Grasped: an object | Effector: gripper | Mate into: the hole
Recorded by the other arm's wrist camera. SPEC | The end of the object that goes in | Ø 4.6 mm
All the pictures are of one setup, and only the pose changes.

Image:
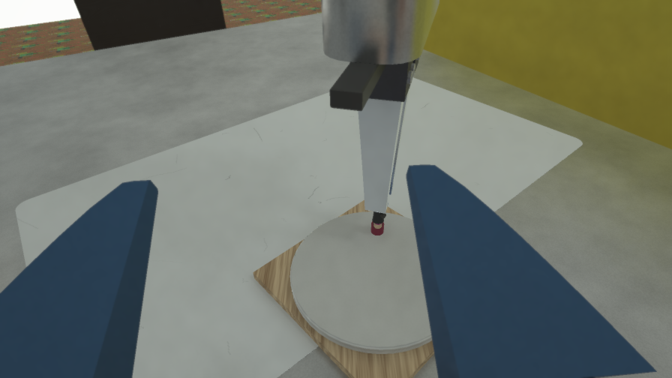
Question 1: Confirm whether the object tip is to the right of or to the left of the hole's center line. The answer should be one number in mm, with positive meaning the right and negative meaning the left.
0.1
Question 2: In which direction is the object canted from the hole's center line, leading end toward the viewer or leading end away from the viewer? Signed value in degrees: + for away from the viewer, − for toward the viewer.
0
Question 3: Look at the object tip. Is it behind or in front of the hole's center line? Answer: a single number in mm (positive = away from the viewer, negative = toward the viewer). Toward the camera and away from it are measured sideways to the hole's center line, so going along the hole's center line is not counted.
-2.1
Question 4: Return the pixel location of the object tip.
(377, 226)
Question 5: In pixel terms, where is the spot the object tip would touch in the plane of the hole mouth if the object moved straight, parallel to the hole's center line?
(377, 226)

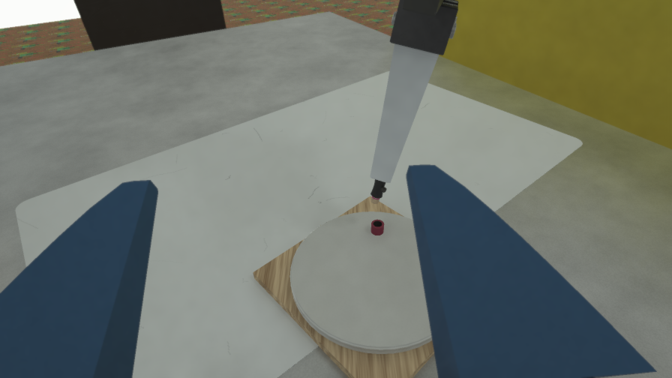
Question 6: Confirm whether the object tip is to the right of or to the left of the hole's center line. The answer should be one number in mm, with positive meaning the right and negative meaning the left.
-2.5
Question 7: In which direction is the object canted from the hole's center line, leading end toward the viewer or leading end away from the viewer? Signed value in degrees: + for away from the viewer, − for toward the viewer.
-6
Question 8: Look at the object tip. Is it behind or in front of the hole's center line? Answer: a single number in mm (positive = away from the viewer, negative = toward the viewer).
2.9
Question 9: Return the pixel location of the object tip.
(374, 201)
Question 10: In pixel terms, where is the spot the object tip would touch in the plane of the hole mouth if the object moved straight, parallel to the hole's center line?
(373, 220)
